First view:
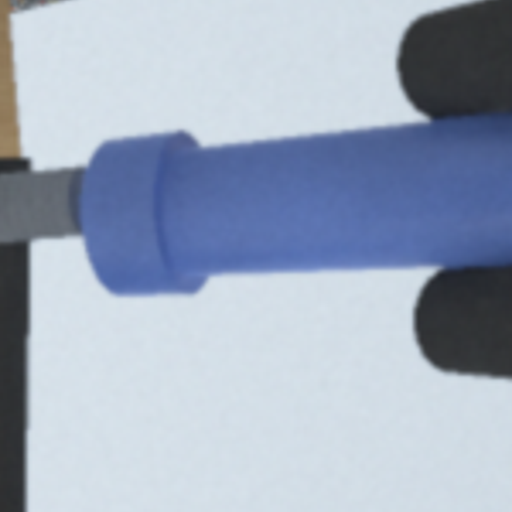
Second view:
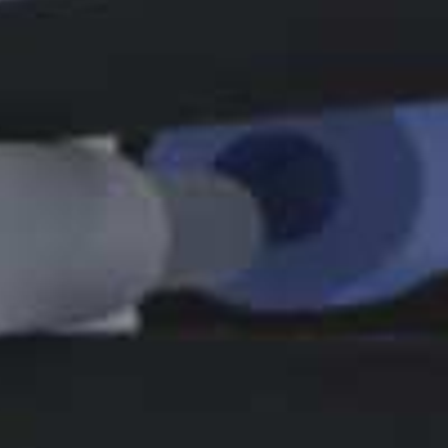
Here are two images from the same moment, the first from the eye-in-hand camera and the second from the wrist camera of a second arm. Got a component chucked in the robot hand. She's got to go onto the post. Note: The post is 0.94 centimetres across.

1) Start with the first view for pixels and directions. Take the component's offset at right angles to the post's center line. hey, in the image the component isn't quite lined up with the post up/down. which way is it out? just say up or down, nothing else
down
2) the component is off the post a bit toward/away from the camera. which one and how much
toward, 3.1 mm
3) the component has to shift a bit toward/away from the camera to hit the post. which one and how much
away, 3.1 mm
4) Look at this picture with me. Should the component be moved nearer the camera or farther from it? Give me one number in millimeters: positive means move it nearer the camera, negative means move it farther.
-3.1 mm
